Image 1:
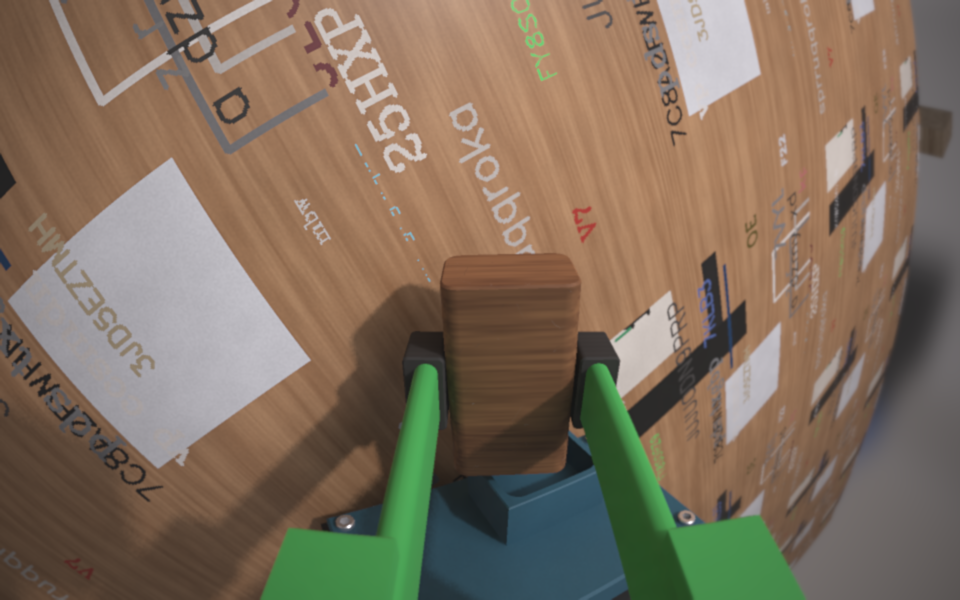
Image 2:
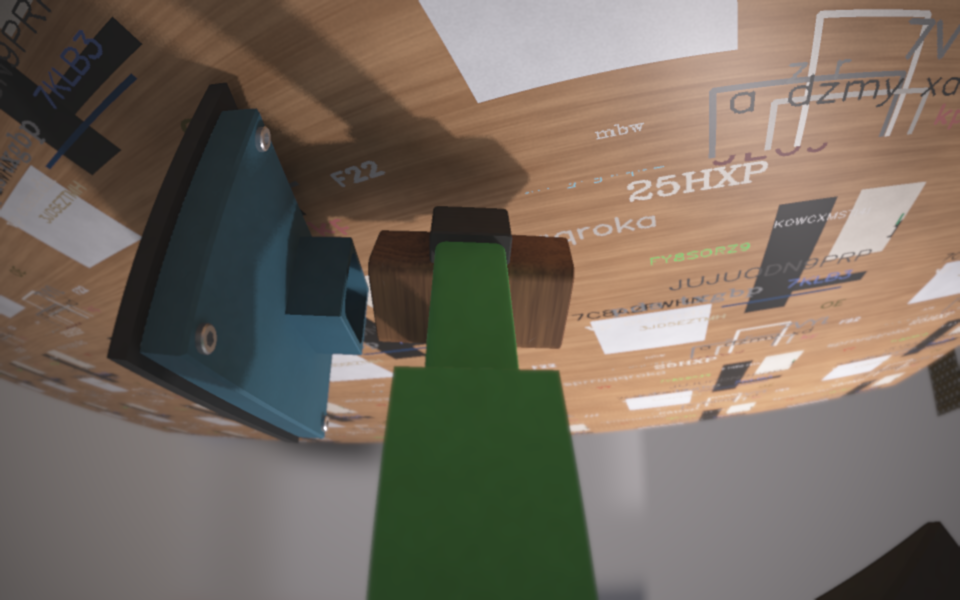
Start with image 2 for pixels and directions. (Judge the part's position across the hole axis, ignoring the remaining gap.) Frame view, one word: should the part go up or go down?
down
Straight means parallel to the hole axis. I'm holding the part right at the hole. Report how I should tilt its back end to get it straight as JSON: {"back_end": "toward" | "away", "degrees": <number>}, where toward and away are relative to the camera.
{"back_end": "away", "degrees": 4}
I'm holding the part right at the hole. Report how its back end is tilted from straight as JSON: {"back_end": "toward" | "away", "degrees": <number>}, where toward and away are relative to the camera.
{"back_end": "toward", "degrees": 4}
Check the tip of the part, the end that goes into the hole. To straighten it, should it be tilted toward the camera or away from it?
Toward the camera
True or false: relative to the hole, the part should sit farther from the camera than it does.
True
